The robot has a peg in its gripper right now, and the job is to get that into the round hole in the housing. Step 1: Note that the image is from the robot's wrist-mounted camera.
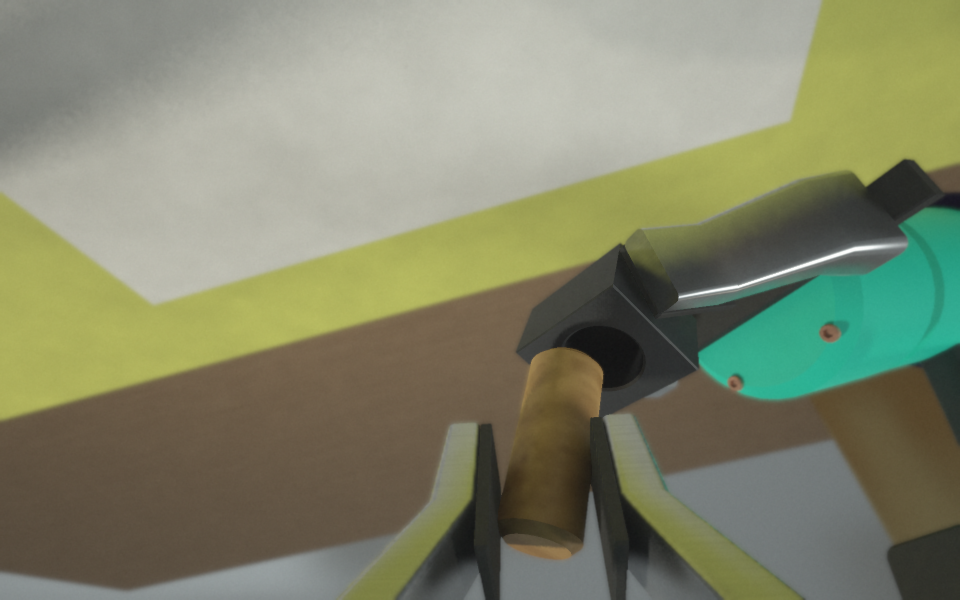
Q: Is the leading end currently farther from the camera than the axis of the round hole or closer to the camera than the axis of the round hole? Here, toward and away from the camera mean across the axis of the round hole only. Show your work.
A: Leading end at (567, 364), round hole at (601, 359)
Gap along the axis ≈ 2.9 mm
Pushed straight in, it lands at (569, 356)
Its miss has a component of 4.0 px farther from the camera
Scale that way ≈ 3.25 px/mm
Offset = 4.0 / 3.25 = 1.2 mm
So: Farther

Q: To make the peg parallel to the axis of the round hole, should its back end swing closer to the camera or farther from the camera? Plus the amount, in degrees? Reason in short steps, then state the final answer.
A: Leading end at (567, 364)
30 mm back along its center line: (546, 486)
If it were straight, that would be at (542, 463)
The difference has a component of 26.1 px farther from the camera
At about 3.27 px/mm, that's 26.1 / 3.27 = 8.0 mm
Its back end leans asin(8.0 / 30) = 15° that way, so its leading end points closer to the camera
So: Closer, 15°

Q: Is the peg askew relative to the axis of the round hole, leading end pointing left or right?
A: Left
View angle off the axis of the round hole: 39°
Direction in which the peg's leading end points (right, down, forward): [0.24, -0.74, 0.62]
